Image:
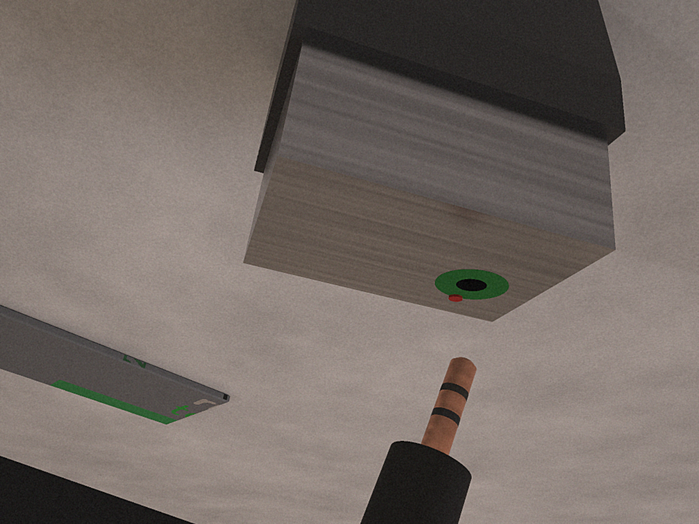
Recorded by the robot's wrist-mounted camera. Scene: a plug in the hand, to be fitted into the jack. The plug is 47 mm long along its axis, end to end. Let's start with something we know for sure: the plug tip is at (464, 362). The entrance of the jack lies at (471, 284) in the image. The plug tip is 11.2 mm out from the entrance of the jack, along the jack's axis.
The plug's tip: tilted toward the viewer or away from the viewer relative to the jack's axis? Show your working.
If it were straight, the plug would be seen about 73° from end-on
It's seen about 62° from end-on
Its tail end leans 73 - 62 = 11° toward the viewer, so its tip points away from the viewer
So: Away
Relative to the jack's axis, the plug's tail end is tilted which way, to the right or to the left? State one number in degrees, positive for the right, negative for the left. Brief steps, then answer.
Tip at (464, 362)
10 mm back along its center line: (440, 431)
If it were straight, that would be at (461, 441)
The difference has a component of 20.4 px to the left
At about 8.37 px/mm, that's 20.4 / 8.37 = 2.4 mm
Its tail end leans asin(2.4 / 10) = 14° that way, so its tip points to the right
So: -14
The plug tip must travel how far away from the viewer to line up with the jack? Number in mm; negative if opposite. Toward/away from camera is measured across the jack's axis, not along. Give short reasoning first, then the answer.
Tip at (464, 362), jack at (471, 284)
Gap along the axis ≈ 11.2 mm
Pushed straight in, it lands at (468, 284)
Its miss has a component of 0.6 px toward the viewer
Scale that way ≈ 2.98 px/mm
Offset = 0.6 / 2.98 = 0.2 mm
So: 0.2
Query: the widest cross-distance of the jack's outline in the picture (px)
31
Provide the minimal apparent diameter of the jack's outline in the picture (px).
12
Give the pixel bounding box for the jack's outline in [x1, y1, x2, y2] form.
[455, 278, 486, 291]
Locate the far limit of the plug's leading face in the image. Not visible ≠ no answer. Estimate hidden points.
(463, 366)
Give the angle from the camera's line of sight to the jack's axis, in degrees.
66
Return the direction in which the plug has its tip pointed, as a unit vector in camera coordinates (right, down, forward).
[0.39, -0.75, 0.53]
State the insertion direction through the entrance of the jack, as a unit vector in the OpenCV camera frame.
[0.13, -0.89, 0.43]
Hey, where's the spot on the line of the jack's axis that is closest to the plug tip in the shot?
(468, 363)
